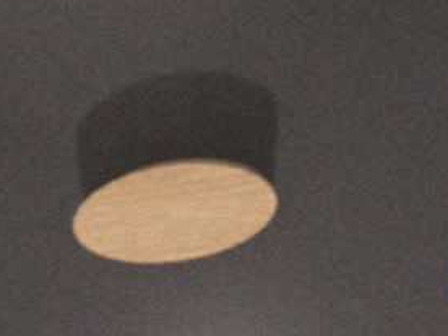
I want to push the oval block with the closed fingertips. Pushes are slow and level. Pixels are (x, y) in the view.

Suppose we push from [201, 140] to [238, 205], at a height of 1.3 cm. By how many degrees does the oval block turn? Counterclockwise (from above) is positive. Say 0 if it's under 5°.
-31
